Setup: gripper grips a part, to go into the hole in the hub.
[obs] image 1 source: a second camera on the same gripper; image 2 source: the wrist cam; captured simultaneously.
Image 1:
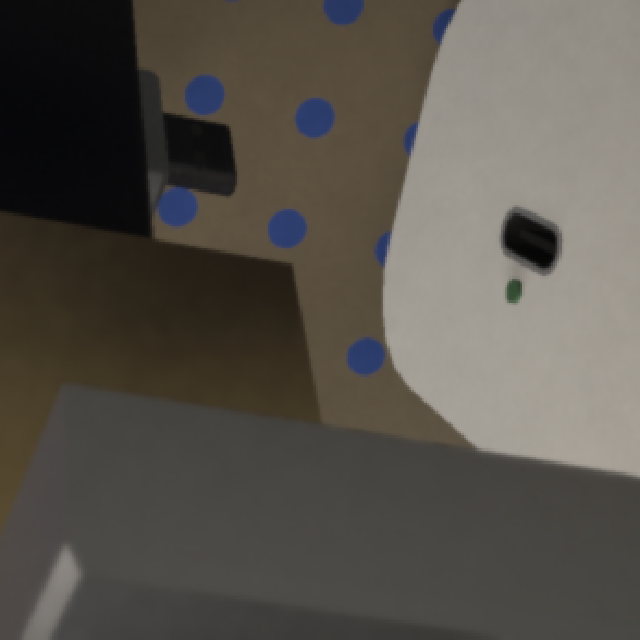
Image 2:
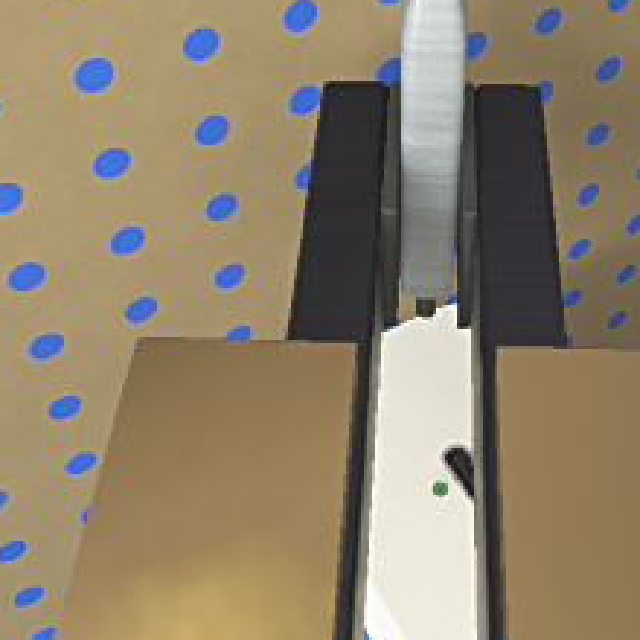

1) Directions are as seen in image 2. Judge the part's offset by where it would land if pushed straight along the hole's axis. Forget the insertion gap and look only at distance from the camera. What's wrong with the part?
Too far from the camera.
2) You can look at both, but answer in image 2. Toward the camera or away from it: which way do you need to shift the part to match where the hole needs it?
Toward
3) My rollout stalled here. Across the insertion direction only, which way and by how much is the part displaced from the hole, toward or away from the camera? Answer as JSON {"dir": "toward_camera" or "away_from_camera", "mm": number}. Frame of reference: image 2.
{"dir": "away_from_camera", "mm": 10}
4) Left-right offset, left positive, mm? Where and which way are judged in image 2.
6 mm
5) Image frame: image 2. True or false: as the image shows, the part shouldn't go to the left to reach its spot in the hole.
True
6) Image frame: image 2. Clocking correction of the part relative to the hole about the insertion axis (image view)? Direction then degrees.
CCW 32.0 deg
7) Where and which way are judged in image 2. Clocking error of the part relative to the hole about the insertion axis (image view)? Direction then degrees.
CW 32.0 deg
